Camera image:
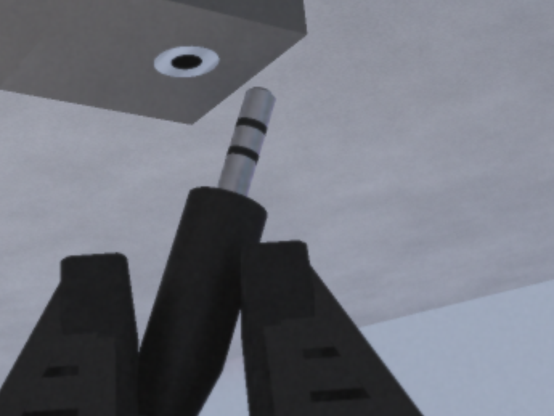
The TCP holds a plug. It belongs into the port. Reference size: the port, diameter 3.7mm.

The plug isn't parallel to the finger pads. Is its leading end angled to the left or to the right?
Right
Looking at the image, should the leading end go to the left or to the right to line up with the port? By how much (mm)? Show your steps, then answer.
Leading end at (262, 92), port at (186, 61)
Gap along the axis ≈ 5.6 mm
Pushed straight in, it lands at (257, 47)
Its miss has a component of 72.1 px to the right
Scale that way ≈ 8.67 px/mm
Offset = 72.1 / 8.67 = 8.3 mm
So: 8.3 mm left
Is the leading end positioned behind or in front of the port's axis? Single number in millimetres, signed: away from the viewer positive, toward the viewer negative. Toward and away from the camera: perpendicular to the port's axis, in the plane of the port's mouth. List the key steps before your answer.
Leading end at (262, 92), port at (186, 61)
Gap along the axis ≈ 5.6 mm
Pushed straight in, it lands at (257, 47)
Its miss has a component of 7.5 px toward the viewer
Scale that way ≈ 4.12 px/mm
Offset = 7.5 / 4.12 = 1.8 mm
So: -1.8
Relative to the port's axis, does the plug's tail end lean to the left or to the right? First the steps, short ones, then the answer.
Leading end at (262, 92)
30 mm back along its center line: (186, 343)
If it were straight, that would be at (287, 353)
The difference has a component of 100.7 px to the left
At about 9.64 px/mm, that's 100.7 / 9.64 = 10.4 mm
Its tail end leans asin(10.4 / 30) = 20° that way, so its leading end points to the right
So: Left
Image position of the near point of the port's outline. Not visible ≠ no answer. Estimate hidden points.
(185, 54)
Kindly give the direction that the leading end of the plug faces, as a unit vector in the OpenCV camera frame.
[0.28, -0.90, 0.32]
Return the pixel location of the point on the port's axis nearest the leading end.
(189, 105)
